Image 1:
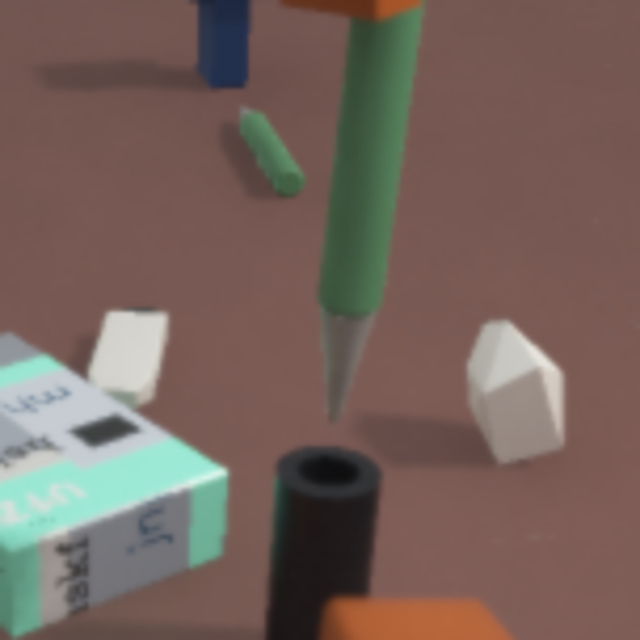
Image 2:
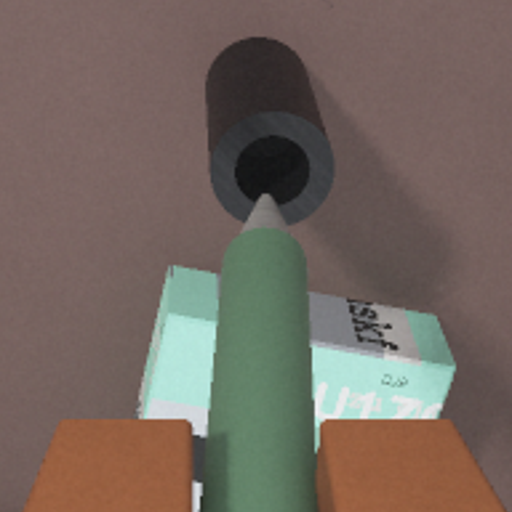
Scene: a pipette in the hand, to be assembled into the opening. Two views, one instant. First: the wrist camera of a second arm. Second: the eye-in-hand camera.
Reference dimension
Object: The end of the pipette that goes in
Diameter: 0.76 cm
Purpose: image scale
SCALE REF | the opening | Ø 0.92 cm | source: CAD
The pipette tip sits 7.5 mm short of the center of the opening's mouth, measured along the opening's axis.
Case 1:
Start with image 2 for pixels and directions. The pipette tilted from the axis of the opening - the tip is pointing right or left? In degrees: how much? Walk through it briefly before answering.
Tip at [266, 199]
50 mm back along its center line: [261, 428]
If it were straight, that would be at [303, 429]
The difference has a component of 41.4 px left
At about 12.28 px/mm, that's 41.4 / 12.28 = 3.4 mm
Its rear end leans asin(3.4 / 50) = 4° that way, so its tip points right
Final answer: 4° right
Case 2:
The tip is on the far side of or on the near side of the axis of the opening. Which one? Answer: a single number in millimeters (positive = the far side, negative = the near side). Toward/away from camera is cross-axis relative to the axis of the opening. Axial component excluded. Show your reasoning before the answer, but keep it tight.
Image 2: tip at [266, 199], opening at [272, 171]
Image 1: tip at [333, 421], opening at [328, 471]
Let g be the gap along the axis, d the offset away from image 2's camera, and s the offset to the right in image 2
s ≈ -1.3 mm
In image 2 it looks 3.1 mm out along the axis: 0.36 g + 0.93 d + 0.01 s = 3.1
In image 1 it looks 7.2 mm out along the axis: 0.87 g + 0.19 d - 0.46 s = 7.2
Solving: g = 7.5 mm, d = 0.4 mm
Final answer: 0.4
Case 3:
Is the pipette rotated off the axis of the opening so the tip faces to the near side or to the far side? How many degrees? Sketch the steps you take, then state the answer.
If it were straight, the pipette would be seen about 22° from end-on
It's seen about 22° from end-on
Its rear end leans 22 - 22 = 0°
Final answer: 0°
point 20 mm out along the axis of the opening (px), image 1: [339, 348]
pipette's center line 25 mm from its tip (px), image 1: [354, 257]
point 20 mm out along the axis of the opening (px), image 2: [284, 236]
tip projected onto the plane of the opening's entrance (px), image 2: [262, 176]
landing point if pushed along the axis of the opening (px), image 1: [329, 466]
